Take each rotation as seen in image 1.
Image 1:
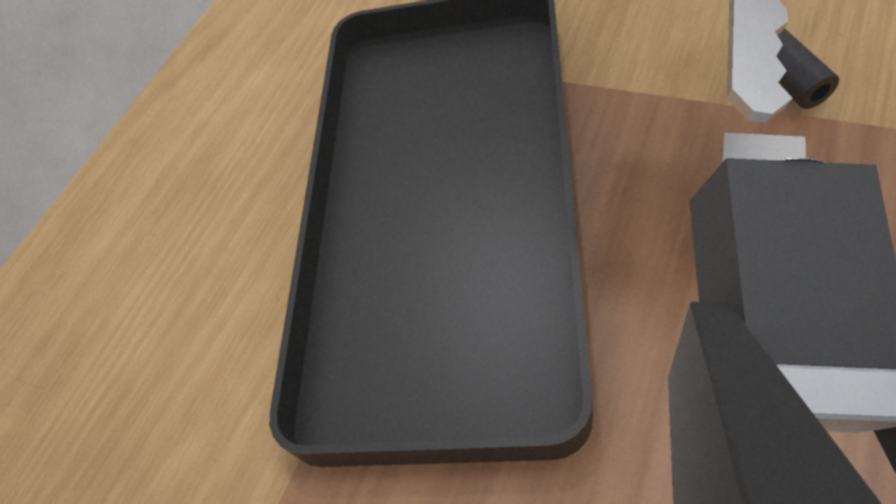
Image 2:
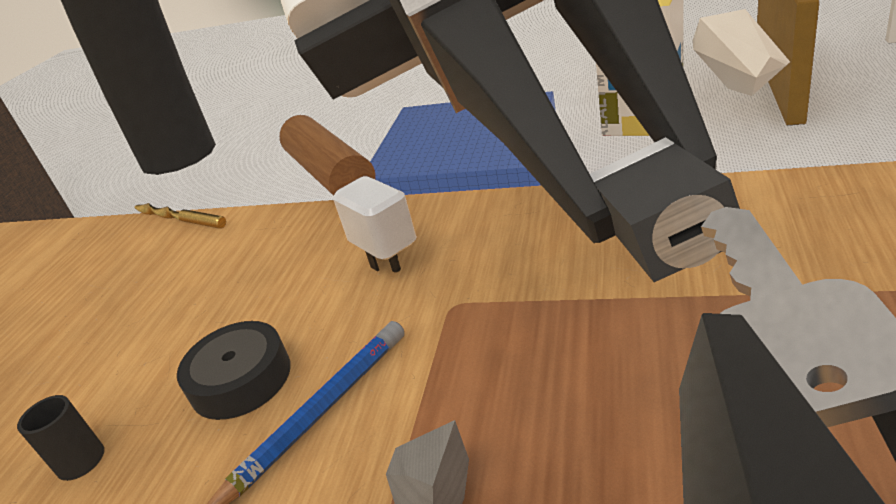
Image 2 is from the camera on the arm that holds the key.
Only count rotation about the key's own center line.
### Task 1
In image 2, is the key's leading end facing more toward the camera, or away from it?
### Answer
away

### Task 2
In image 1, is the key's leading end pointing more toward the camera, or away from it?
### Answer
toward

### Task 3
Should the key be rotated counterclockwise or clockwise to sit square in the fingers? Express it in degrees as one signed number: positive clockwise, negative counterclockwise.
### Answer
-27

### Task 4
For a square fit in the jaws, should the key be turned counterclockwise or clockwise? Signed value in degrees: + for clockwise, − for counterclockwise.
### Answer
-27
